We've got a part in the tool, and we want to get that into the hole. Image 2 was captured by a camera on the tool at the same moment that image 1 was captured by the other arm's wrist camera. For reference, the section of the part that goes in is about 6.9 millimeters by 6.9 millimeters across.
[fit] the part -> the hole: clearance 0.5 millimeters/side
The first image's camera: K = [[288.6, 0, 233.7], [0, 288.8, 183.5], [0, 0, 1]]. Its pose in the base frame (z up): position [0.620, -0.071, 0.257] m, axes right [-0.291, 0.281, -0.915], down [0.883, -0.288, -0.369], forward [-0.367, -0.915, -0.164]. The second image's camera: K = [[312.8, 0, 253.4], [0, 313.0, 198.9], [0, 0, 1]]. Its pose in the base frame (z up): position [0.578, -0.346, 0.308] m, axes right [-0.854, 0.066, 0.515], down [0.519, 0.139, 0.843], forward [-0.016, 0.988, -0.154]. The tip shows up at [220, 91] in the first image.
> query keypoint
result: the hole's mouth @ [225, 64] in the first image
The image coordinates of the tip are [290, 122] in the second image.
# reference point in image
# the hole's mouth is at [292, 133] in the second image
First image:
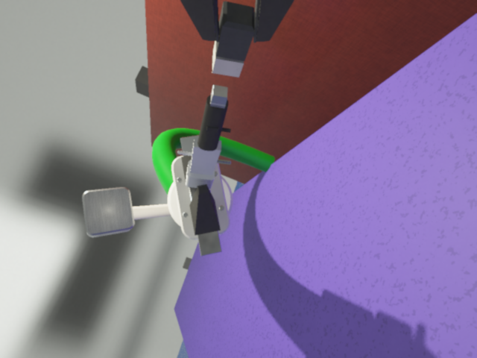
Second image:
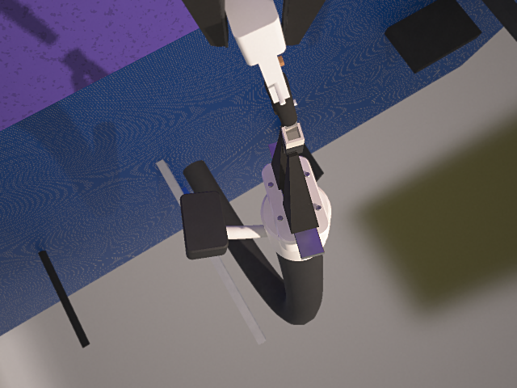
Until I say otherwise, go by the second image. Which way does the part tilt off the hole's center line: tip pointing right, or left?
Right
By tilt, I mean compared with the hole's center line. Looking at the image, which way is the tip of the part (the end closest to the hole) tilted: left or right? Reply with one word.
right
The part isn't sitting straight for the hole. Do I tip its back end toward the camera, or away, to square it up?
Away
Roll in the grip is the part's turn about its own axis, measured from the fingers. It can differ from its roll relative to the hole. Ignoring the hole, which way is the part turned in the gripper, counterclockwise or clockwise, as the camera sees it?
It's turned counterclockwise in the gripper.
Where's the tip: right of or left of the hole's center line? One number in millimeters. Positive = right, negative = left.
-1.9
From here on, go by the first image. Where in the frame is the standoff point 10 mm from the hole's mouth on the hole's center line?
[221, 79]
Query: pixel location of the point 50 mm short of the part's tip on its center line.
[205, 151]
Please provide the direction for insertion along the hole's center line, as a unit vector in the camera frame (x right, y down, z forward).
[0.22, -0.31, -0.92]
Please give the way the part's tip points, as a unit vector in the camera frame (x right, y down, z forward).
[0.22, -0.45, -0.86]
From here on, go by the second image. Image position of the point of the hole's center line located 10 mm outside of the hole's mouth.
[293, 126]
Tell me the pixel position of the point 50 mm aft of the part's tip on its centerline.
[272, 73]
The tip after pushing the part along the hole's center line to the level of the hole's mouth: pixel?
[289, 133]
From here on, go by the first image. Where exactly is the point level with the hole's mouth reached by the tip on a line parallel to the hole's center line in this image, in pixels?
[226, 68]
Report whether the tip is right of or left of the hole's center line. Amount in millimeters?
Right, 0.7 mm
